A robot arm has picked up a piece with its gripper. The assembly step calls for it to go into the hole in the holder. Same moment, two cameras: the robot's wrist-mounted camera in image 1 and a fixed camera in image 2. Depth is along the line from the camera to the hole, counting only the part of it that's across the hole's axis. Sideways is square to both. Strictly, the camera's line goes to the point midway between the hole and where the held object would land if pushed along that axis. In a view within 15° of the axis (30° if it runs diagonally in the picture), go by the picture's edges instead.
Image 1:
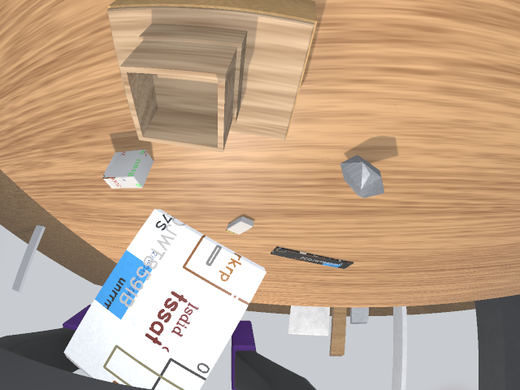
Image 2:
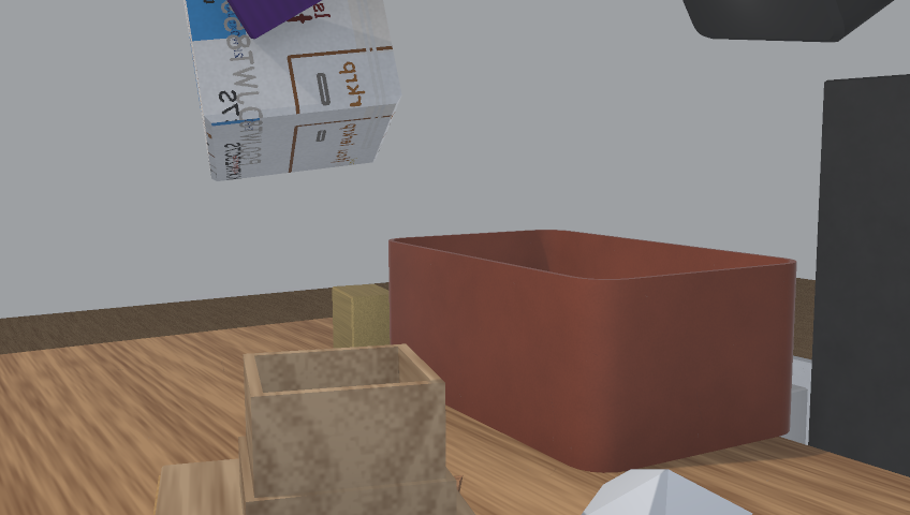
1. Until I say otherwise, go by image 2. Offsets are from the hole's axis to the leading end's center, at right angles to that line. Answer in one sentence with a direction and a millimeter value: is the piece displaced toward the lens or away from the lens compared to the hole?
It is displaced 30.7 mm toward the lens.
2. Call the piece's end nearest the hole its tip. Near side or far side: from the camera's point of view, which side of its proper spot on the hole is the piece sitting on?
Near side
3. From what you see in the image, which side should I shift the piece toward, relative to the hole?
The right
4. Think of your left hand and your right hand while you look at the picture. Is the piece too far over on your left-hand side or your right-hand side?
It's too far over on the left-hand side.
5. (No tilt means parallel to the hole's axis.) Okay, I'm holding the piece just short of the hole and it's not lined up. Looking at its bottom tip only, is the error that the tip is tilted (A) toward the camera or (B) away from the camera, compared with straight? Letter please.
A
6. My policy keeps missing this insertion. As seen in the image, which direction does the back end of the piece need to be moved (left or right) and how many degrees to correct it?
Right, 8 degrees
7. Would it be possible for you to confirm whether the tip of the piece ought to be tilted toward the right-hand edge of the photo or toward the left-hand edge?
It ought to be tilted toward the left-hand edge.
